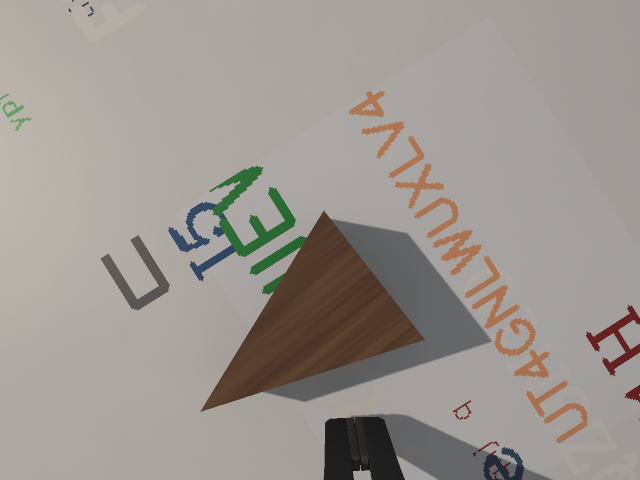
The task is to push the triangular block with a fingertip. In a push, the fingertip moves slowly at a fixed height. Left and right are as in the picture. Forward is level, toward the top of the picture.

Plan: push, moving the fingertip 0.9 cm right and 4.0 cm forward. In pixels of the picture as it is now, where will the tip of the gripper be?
[386, 276]

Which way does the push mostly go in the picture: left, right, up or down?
up

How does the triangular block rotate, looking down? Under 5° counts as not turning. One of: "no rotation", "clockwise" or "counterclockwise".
counterclockwise
